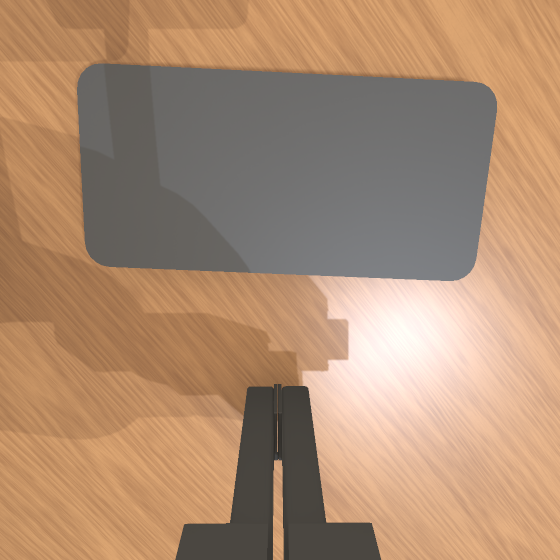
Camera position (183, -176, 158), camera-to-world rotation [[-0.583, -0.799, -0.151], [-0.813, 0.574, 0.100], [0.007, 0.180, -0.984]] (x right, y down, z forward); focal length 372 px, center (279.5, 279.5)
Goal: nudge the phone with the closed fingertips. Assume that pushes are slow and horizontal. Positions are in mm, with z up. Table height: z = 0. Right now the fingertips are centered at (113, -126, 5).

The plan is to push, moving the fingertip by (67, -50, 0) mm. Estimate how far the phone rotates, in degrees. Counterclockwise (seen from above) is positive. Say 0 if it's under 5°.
0
